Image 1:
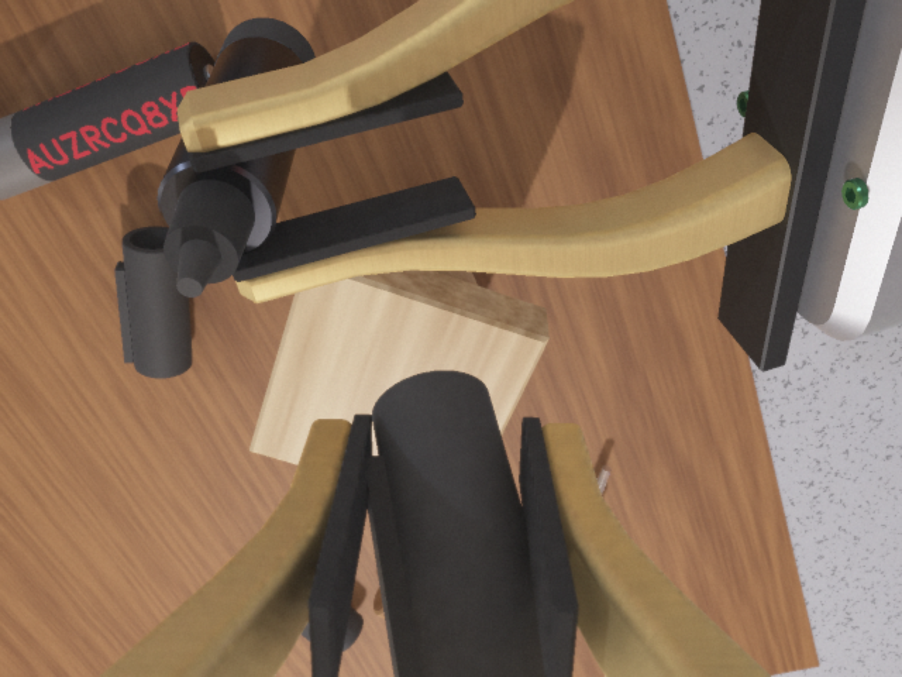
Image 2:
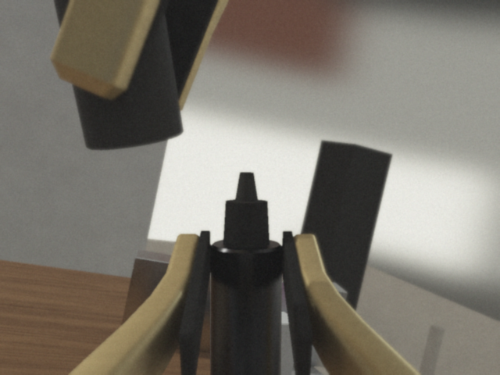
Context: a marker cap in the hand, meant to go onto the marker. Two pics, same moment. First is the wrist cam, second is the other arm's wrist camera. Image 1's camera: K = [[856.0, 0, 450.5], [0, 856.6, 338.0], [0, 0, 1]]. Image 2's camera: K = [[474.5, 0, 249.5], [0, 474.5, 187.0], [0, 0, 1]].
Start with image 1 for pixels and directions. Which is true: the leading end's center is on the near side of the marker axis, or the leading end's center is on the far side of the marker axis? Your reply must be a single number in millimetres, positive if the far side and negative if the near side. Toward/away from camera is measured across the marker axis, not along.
8

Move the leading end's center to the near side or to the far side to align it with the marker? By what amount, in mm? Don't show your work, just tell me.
Near side, 8 mm

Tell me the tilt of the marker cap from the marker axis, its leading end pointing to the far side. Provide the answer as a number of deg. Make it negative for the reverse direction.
-3

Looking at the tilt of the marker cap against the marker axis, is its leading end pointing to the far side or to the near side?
Near side

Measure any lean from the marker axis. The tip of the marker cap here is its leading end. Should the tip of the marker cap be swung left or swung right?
It should be swung right.

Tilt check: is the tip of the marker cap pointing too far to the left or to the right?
left
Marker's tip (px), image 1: x=189, y=287
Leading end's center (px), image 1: x=430, y=406
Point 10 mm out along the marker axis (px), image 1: x=170, y=341
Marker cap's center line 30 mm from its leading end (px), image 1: x=479, y=618
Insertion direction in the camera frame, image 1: [0.01, -0.69, 0.72]
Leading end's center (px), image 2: x=136, y=139
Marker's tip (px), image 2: x=246, y=172
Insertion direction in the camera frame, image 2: [-0.01, 1.00, 0.07]
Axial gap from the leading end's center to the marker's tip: 6 mm
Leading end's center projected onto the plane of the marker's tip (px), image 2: x=136, y=177
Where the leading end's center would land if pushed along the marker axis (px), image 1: x=432, y=372
